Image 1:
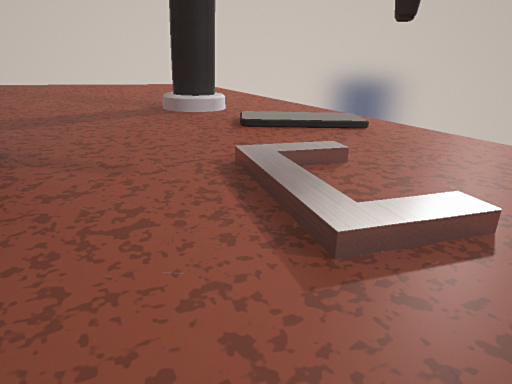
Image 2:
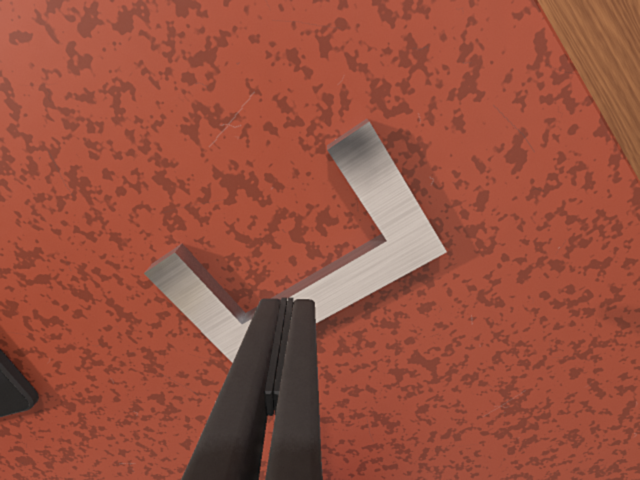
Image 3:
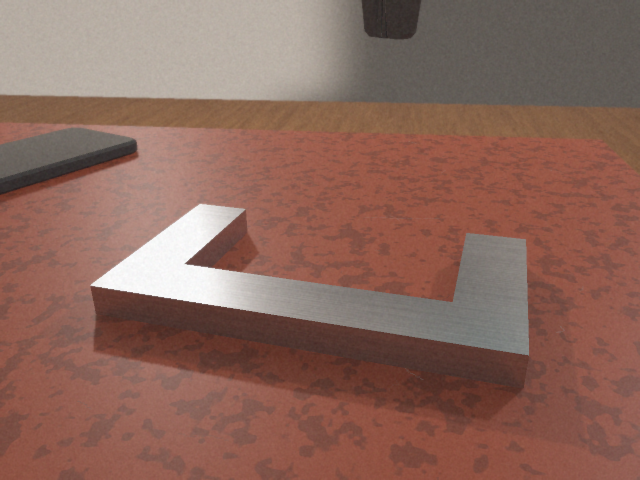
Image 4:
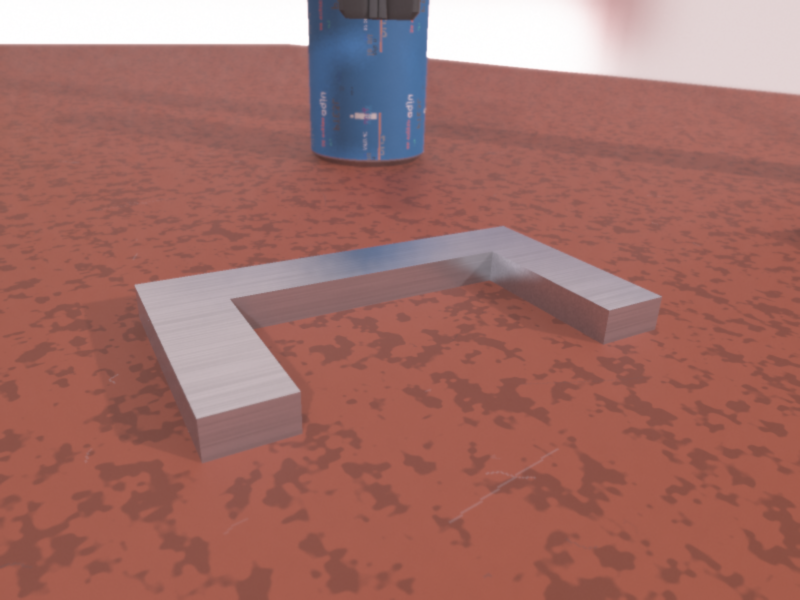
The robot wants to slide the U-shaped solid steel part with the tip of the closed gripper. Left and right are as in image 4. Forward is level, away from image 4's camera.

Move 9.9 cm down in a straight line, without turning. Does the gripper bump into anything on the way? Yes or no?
Yes
